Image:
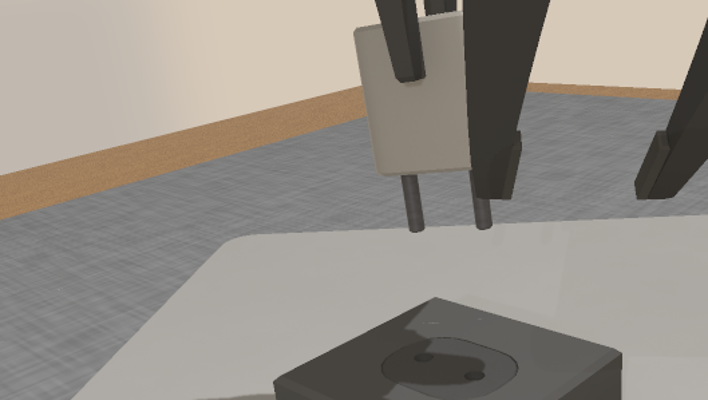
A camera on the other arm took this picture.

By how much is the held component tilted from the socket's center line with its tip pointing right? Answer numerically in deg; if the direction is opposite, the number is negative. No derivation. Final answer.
4
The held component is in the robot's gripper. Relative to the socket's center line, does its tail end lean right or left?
Left
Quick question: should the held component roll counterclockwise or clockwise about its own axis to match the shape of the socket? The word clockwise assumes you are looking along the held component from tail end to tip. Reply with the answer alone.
Clockwise
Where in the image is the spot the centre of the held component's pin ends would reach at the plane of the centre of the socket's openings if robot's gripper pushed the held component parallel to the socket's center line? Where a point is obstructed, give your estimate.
x=459, y=361
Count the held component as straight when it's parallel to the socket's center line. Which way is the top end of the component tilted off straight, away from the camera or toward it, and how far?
Away from the camera, 4 degrees
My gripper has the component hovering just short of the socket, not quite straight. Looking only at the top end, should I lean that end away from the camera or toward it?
Toward the camera.
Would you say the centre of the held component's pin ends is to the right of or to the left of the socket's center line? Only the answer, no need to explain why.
Right
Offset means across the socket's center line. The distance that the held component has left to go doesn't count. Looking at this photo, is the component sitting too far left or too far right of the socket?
It's sitting too far right.
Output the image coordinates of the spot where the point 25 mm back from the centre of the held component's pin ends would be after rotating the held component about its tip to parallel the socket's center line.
x=443, y=134
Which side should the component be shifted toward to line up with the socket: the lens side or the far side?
the lens side
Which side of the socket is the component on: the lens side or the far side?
the far side
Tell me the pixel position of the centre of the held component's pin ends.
x=450, y=229
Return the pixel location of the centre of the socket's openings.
x=448, y=366
